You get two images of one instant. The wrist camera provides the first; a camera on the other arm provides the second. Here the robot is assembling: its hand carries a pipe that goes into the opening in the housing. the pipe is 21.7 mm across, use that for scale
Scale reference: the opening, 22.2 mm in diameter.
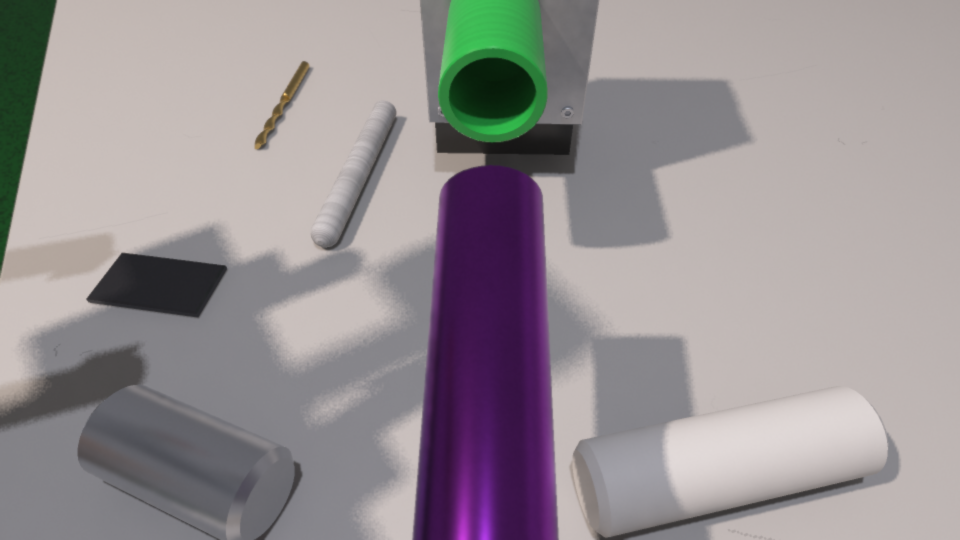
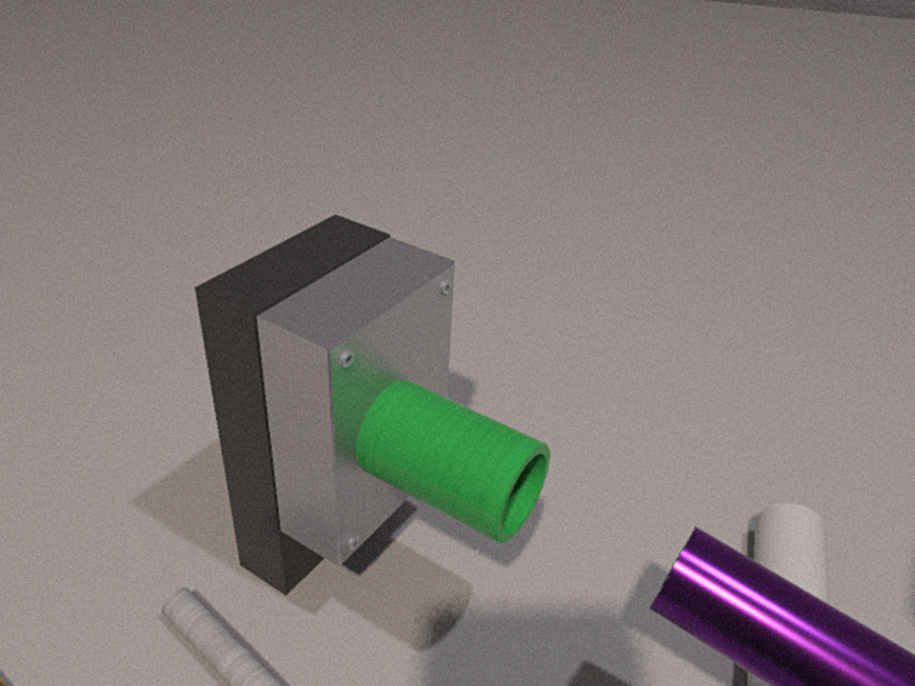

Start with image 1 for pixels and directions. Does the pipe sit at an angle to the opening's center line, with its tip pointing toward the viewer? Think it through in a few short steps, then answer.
If it were straight, the pipe would be seen about 42° from end-on
It's seen about 50° from end-on
Its rear end leans 50 - 42 = 8° away from the viewer, so its tip points toward the viewer
So: yes

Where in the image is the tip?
[491, 201]

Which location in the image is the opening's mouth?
[492, 98]

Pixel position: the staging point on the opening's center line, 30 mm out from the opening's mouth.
[490, 173]

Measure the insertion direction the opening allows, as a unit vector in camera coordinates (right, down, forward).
[0.03, -0.74, 0.67]

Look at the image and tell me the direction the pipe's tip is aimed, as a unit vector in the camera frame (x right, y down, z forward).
[0.02, -0.83, 0.56]

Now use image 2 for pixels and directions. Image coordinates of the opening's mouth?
[524, 493]

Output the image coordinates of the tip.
[672, 567]

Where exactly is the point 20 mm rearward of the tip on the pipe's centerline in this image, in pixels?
[754, 617]

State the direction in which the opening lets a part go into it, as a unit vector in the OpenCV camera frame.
[-0.83, -0.35, 0.43]

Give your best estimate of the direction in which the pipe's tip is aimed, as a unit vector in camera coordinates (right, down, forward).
[-0.82, -0.46, 0.34]

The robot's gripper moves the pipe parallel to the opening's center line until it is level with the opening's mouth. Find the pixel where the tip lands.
[524, 493]

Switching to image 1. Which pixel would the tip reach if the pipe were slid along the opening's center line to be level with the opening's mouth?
[493, 98]

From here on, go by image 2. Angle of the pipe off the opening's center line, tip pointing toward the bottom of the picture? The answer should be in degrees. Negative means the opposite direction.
-5

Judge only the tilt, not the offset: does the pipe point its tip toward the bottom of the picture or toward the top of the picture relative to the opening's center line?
up
